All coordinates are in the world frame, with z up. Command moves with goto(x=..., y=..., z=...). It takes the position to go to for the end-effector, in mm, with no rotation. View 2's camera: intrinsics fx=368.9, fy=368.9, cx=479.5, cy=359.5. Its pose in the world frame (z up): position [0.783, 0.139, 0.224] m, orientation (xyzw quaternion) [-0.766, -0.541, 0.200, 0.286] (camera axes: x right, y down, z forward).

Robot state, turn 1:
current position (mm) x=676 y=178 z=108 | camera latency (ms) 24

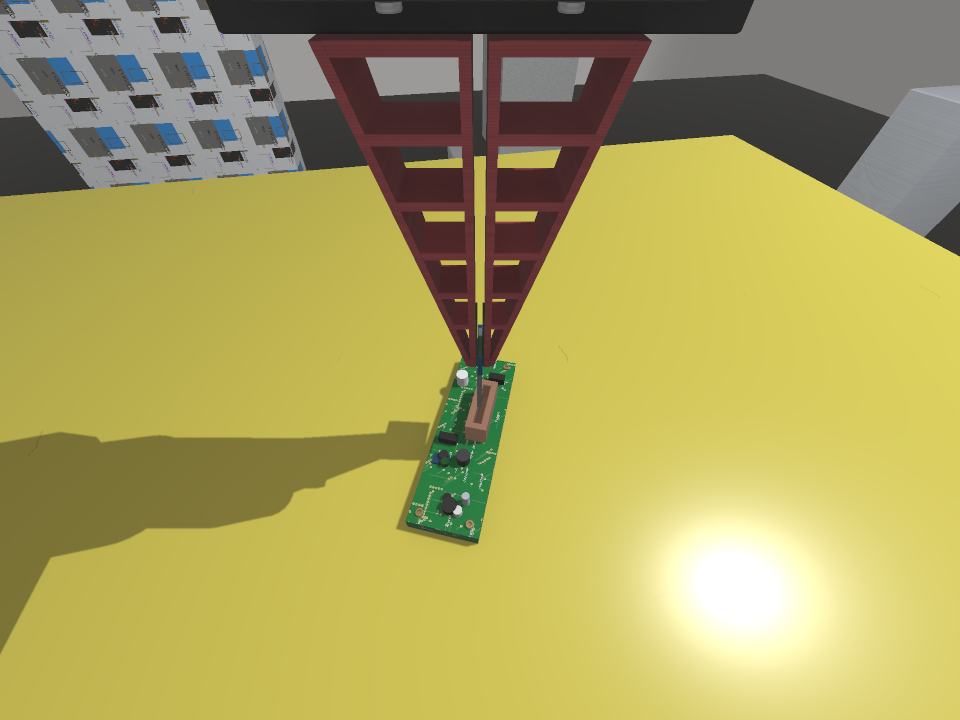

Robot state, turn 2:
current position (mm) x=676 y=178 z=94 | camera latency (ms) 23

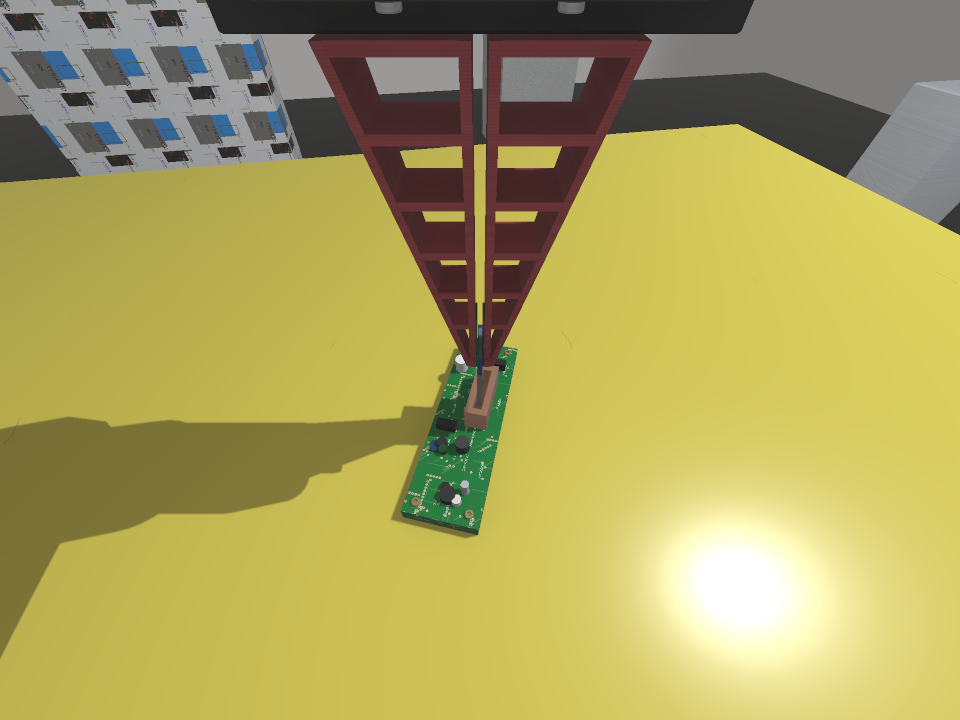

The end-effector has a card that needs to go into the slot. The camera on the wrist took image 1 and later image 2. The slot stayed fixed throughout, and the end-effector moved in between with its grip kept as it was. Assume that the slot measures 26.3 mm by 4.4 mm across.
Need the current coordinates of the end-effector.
x=676 y=178 z=94
